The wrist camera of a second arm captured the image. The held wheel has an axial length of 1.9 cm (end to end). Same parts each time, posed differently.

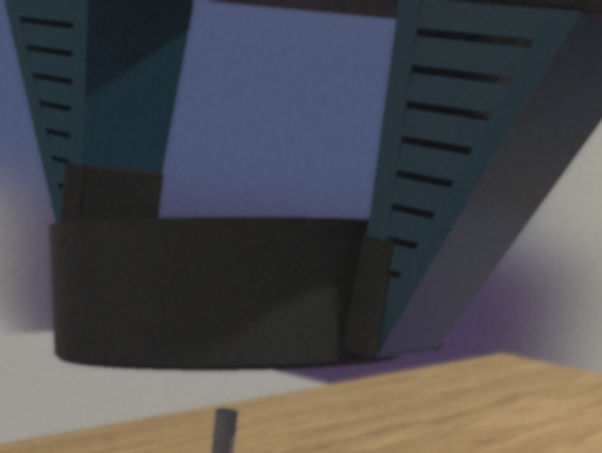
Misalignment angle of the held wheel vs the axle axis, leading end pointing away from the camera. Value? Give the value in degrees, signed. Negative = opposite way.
-6
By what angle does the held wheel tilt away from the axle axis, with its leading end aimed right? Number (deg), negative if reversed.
7
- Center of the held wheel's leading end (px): [231, 355]

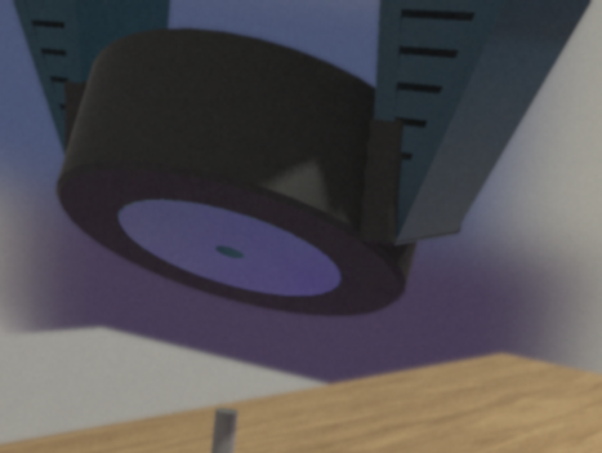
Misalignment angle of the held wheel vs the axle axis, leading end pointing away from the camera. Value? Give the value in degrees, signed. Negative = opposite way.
-23
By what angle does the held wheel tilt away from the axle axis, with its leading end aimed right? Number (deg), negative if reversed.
-10
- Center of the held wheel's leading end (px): [229, 252]

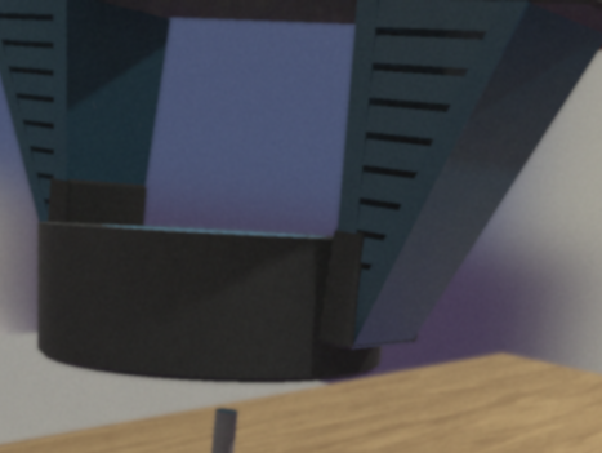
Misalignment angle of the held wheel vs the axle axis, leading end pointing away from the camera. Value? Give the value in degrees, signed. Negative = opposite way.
-3
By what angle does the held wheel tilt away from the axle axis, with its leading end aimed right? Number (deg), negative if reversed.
3
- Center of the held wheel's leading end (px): [210, 357]

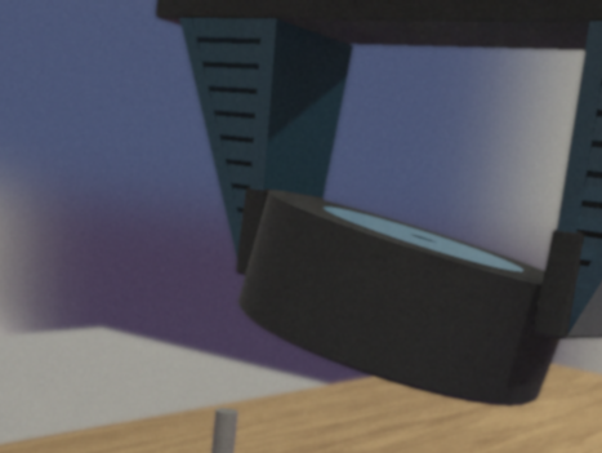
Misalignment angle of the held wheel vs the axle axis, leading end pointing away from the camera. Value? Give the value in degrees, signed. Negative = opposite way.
2
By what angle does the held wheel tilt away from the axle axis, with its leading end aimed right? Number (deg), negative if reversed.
-10
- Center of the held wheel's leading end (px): [386, 348]

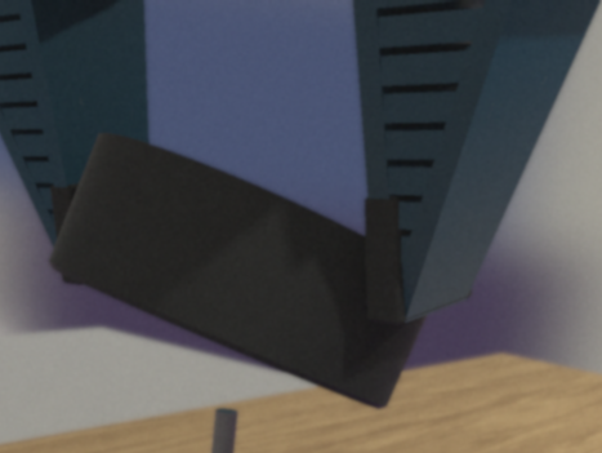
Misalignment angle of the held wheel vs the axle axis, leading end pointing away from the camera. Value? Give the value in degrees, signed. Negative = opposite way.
-8
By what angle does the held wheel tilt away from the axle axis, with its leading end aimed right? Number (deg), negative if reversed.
-17
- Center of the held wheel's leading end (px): [218, 339]

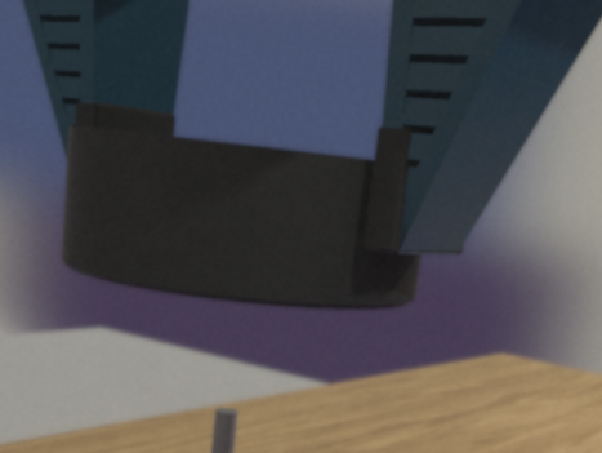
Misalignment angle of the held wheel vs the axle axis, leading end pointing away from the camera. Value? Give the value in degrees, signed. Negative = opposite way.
0
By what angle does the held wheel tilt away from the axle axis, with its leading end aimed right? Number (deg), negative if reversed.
0
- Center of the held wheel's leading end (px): [239, 280]

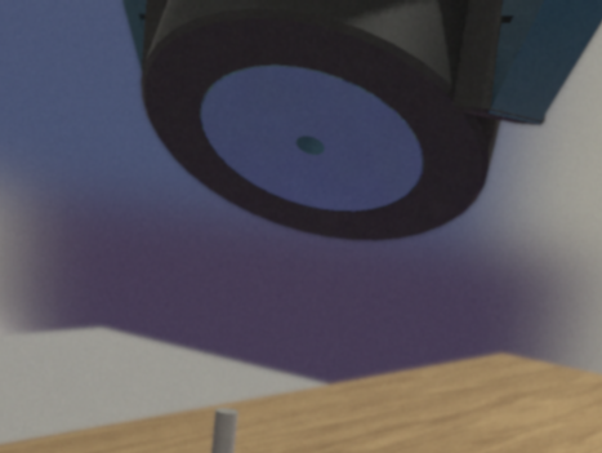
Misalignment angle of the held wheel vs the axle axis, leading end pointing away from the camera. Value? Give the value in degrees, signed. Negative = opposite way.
-32
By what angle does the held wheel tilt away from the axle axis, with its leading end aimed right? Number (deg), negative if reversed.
-10
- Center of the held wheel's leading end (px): [310, 145]

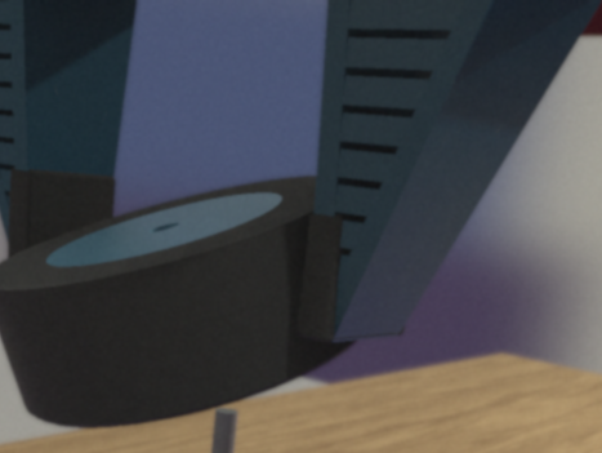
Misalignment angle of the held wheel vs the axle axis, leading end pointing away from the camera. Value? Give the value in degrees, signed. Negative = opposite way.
7
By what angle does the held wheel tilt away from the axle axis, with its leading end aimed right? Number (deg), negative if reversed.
20
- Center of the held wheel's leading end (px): [200, 355]
